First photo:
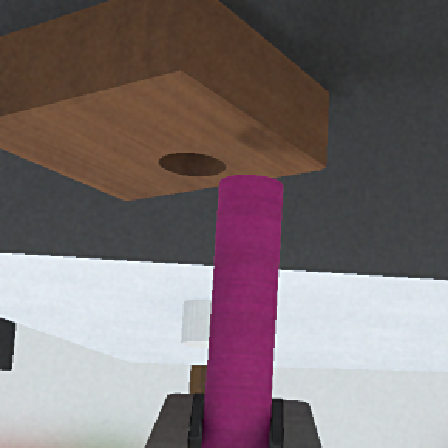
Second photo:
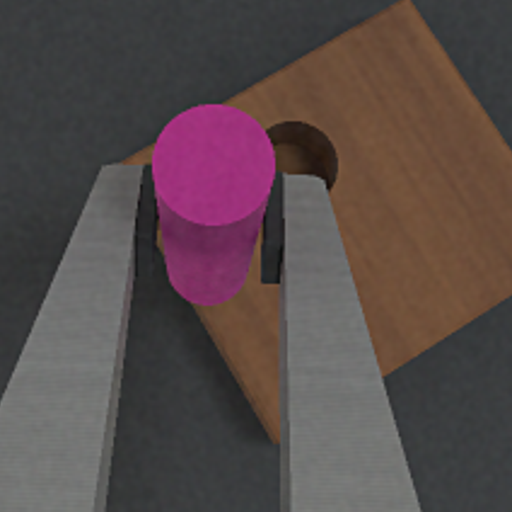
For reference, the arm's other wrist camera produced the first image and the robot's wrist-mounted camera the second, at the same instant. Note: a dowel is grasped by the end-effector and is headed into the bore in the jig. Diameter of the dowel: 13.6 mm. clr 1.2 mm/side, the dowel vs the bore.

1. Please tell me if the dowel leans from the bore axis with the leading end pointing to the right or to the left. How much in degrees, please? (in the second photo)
left, 0.4°
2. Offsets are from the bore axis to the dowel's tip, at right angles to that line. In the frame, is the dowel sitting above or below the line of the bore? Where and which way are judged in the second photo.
Below
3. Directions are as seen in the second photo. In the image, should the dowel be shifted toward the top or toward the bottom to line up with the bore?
Toward the top
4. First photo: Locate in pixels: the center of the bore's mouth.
(192, 165)
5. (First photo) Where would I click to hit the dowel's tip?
(251, 185)
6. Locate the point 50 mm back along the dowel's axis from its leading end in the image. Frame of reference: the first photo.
(236, 423)
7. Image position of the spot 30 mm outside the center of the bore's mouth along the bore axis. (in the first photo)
(184, 289)
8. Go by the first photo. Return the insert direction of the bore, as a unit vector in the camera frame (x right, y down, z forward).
[0.05, -0.99, 0.15]
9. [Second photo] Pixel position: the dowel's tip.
(207, 263)
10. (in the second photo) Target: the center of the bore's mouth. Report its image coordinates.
(293, 164)
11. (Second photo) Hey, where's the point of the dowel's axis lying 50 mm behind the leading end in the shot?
(211, 208)
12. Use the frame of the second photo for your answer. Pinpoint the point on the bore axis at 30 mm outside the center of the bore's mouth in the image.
(306, 123)
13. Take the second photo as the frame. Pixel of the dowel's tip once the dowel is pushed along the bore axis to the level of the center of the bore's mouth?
(207, 272)
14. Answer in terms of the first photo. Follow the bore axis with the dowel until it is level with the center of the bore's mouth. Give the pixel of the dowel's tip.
(254, 137)
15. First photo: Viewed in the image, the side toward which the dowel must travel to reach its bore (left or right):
Left
